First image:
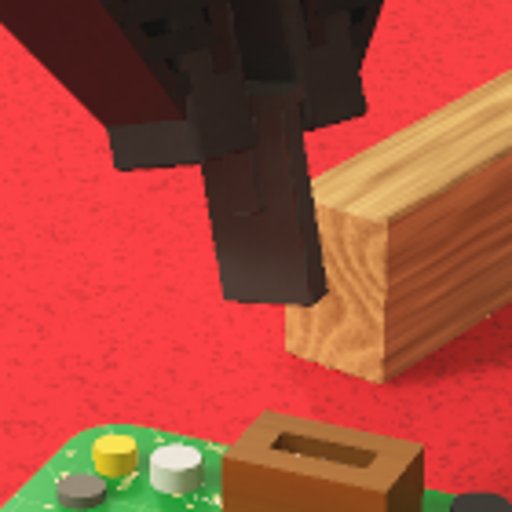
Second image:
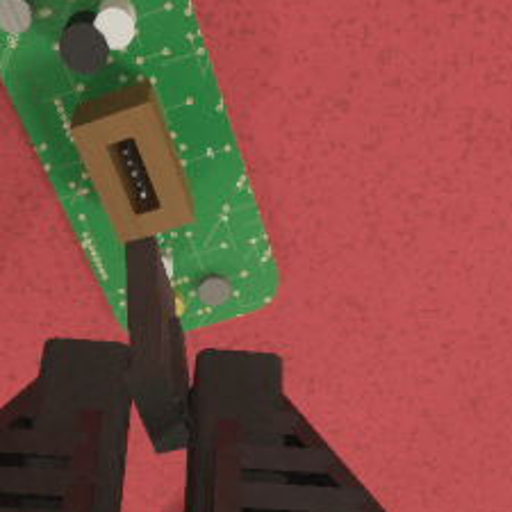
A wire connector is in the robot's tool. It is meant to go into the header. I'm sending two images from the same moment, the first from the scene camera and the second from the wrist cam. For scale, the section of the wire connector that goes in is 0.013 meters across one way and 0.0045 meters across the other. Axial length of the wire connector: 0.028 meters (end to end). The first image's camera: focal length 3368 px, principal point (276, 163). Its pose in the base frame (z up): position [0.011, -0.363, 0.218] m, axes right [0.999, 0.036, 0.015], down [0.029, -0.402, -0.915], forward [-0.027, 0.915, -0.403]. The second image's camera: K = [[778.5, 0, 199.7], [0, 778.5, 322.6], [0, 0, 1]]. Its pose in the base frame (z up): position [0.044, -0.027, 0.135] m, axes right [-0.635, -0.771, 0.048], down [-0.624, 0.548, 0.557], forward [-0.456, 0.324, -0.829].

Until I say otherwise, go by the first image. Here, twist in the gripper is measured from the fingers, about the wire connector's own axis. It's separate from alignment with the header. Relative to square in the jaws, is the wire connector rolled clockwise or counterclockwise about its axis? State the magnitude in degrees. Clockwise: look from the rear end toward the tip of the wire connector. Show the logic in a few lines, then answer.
Across its tip, its midline runs from (231, 295) to (321, 300)
Square in the fingers, that would run from (240, 290) to (312, 306)
So it's rolled about 17° counterclockwise
=> Counterclockwise, 17 degrees
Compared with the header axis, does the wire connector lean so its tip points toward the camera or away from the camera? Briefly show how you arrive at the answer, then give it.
If it were straight, the wire connector would be seen about 64° from end-on
It's seen about 69° from end-on
Its rear end leans 69 - 64 = 5° away from the camera, so its tip points toward the camera
=> Toward
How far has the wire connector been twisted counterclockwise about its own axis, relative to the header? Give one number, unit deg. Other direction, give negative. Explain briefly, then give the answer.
Across its tip, its midline runs from (231, 295) to (321, 300)
Matched to the header, that would run from (228, 297) to (324, 298)
So it's rolled about 6° clockwise
=> -6
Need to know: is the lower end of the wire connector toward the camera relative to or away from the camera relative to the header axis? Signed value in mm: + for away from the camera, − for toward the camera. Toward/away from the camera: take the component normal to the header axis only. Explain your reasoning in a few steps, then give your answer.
The first image: tip at (276, 298), header at (323, 450)
The second image: tip at (150, 270), header at (134, 177)
Let g be the gap along the axis, d the offset away from the first image's camera, and s the offset to the right in the first image
s ≈ -6.4 mm
In the first image it looks 18.6 mm out along the axis: 0.88 g + 0.48 d = 18.6
In the second image it looks 3.2 mm across the axis (right is positive): -0.69 d - 0.72 s = 3.2
Solving: g = 20.0 mm, d = 2.0 mm
=> 2.0
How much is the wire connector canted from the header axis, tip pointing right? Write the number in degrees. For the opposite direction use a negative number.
10
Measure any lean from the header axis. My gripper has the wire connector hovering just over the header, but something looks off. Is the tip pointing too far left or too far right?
Too far right.
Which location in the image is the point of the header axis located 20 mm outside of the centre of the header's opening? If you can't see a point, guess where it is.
(327, 307)
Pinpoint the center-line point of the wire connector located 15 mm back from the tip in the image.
(257, 185)
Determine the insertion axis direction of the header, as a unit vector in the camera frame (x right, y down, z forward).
[-0.02, 0.92, 0.40]
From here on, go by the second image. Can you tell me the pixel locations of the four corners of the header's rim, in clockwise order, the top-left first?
(105, 146), (133, 136), (161, 207), (135, 216)
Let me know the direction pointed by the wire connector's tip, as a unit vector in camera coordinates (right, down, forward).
[-0.09, -0.70, 0.71]
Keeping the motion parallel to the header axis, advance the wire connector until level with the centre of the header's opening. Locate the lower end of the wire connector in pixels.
(151, 211)
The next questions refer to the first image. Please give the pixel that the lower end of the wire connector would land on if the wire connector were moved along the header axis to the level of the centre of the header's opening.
(273, 441)
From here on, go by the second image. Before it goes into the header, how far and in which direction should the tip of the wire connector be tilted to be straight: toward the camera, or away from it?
10° away from the camera
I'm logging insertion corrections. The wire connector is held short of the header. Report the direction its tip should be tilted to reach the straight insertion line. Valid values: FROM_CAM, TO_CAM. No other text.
FROM_CAM
